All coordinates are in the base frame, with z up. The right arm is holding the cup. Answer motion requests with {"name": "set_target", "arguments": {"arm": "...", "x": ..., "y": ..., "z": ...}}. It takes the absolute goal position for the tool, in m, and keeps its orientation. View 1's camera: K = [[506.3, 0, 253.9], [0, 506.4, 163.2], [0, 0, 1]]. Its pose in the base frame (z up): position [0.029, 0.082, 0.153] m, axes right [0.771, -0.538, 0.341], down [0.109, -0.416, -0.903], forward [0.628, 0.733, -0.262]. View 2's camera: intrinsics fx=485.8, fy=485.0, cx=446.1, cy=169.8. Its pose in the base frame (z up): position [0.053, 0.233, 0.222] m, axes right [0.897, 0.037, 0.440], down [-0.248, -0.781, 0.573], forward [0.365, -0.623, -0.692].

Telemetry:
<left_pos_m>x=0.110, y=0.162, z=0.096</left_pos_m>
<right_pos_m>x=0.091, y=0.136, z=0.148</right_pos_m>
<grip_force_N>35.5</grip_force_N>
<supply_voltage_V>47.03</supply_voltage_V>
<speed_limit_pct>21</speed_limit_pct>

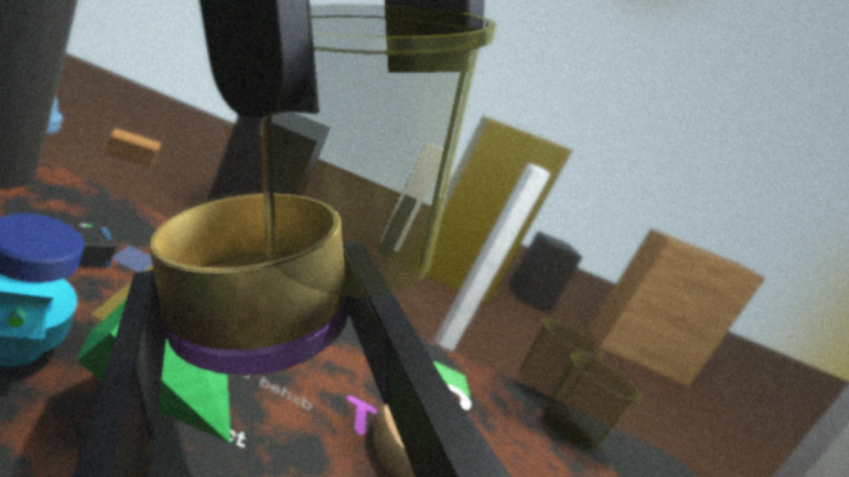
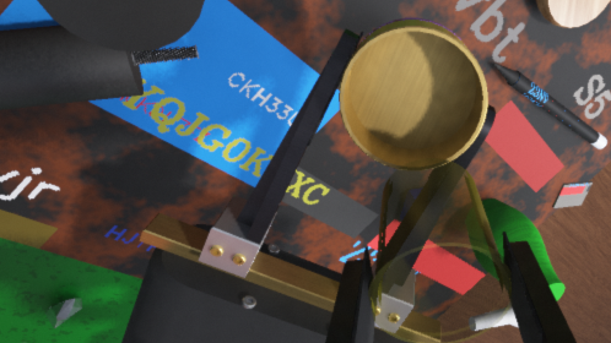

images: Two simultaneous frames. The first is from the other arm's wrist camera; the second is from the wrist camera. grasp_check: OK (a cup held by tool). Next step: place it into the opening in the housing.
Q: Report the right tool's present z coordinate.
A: 0.148

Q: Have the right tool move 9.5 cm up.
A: {"name": "set_target", "arguments": {"arm": "right", "x": 0.091, "y": 0.136, "z": 0.243}}

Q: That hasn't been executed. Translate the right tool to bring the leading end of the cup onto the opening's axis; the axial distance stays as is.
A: {"name": "set_target", "arguments": {"arm": "right", "x": 0.090, "y": 0.164, "z": 0.139}}
